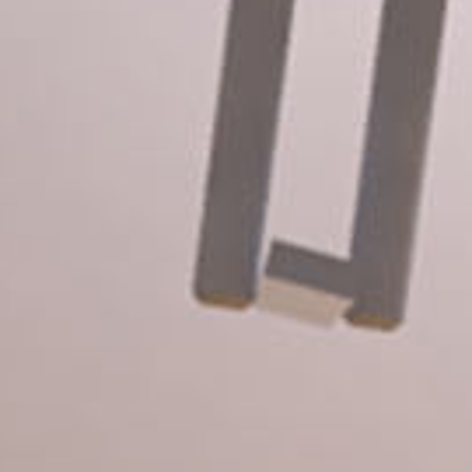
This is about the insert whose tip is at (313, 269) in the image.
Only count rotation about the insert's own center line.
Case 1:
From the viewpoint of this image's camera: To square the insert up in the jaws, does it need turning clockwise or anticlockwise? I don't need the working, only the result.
anticlockwise
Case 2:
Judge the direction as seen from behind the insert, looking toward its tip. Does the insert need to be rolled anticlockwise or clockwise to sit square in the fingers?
clockwise
